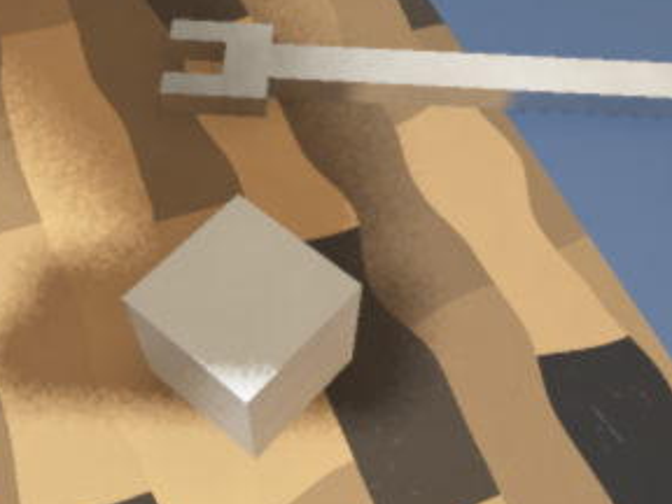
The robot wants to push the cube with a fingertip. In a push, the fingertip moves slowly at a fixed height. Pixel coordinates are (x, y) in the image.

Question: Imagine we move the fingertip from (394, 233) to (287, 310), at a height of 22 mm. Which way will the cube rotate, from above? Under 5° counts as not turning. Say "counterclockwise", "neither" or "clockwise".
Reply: neither

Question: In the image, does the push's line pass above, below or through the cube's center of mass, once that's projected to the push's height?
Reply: Through it

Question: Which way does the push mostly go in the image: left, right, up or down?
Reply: left
